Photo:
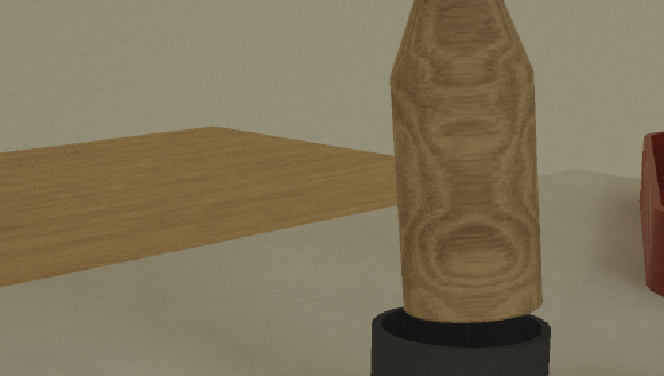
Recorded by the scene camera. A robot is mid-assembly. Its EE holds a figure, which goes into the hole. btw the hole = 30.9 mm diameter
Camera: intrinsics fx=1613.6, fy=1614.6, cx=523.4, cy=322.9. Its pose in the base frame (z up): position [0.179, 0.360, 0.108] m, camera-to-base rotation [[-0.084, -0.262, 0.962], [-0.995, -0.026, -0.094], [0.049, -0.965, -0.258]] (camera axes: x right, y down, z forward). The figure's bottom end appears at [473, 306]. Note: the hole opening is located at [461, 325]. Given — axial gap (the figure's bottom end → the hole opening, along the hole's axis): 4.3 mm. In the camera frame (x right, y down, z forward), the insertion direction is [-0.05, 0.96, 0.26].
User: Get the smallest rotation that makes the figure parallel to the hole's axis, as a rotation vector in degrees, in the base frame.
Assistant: [5, -1, 0]
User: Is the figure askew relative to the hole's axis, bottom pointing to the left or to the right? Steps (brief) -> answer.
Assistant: Bottom at [473, 306]
50 mm back along its center line: [460, 37]
If it were straight, that would be at [484, 38]
The difference has a component of 24.7 px to the left
At about 5.54 px/mm, that's 24.7 / 5.54 = 4.5 mm
Its top leans asin(4.5 / 50) = 5° that way, so its bottom points to the right
Answer: Right
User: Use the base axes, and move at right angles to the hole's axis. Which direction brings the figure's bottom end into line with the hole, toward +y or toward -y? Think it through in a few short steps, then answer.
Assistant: Move to the right ≈ -2.0 mm, along [-0.06, -1.00, 0.00]
Move further from the camera ≈ 2.3 mm, along [1.00, -0.06, 0.00]
y: -2.0 × -1.0 + 2.3 × -0.06 = 1.9 mm
Answer: +y
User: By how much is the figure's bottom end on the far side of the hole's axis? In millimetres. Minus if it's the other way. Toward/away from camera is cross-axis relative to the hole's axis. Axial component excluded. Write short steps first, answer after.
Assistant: Bottom at [473, 306], hole at [461, 325]
Gap along the axis ≈ 4.3 mm
Pushed straight in, it lands at [472, 328]
Its miss has a component of 3.1 px nearer to the camera
Scale that way ≈ 1.38 px/mm
Offset = 3.1 / 1.38 = 2.2 mm
Answer: -2.2
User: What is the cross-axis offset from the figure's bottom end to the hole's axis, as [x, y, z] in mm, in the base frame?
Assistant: [2.4, 1.9, 0.0]
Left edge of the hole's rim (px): [380, 321]
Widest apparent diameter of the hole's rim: 161 px
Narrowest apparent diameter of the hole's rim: 42 px
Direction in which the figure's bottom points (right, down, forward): [0.04, 0.97, 0.25]
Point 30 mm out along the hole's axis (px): [468, 169]
